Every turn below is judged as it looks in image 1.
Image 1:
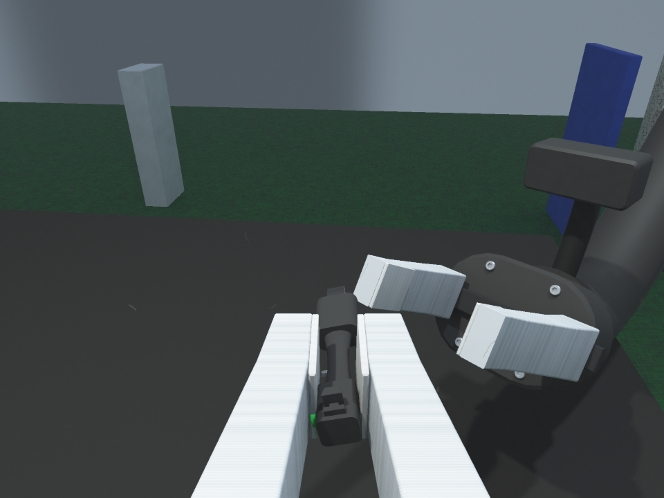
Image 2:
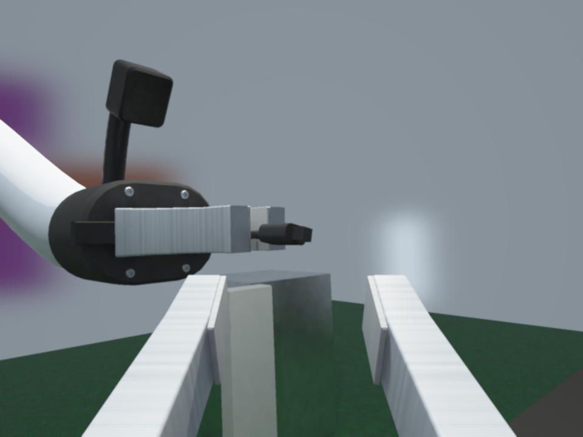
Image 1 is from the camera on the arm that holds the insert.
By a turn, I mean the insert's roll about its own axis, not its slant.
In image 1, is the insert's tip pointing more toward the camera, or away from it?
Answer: away

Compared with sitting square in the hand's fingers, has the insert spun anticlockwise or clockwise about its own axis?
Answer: anticlockwise
